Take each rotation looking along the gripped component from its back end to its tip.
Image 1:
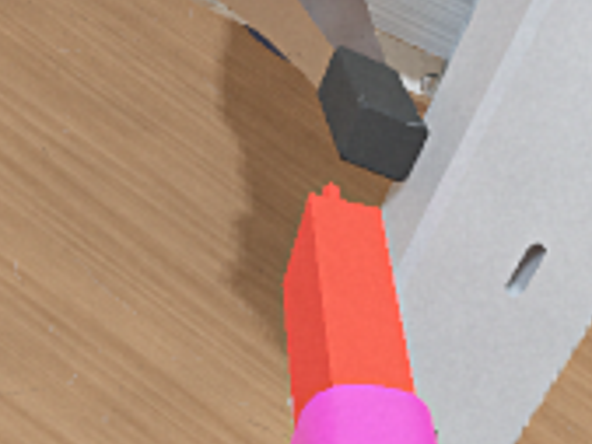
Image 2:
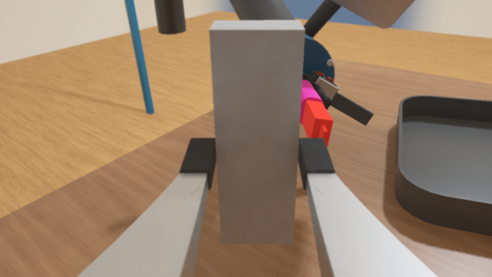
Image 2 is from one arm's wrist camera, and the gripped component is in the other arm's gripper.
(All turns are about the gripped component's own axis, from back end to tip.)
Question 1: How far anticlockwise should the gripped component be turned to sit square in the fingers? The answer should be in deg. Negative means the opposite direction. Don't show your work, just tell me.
22
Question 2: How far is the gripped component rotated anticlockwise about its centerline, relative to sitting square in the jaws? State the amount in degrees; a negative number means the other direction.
-22
